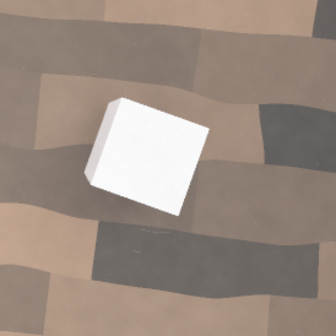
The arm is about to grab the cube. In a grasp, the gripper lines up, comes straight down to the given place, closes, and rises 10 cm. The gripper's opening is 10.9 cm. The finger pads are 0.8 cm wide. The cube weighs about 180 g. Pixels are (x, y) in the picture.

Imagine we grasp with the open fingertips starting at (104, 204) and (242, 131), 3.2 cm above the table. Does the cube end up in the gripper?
No
